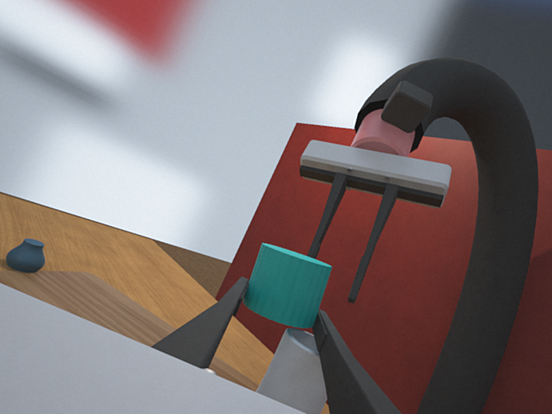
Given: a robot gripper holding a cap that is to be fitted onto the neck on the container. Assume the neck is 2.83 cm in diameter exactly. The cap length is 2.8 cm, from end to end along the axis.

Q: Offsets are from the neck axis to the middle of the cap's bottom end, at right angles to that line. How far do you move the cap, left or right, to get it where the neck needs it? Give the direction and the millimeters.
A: 20.8 mm right
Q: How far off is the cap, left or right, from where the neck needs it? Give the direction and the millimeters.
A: 20.8 mm left
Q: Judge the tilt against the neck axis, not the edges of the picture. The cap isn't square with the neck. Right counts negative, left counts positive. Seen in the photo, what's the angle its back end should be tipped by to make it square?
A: -6°
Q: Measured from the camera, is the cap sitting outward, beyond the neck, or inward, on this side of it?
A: Outward
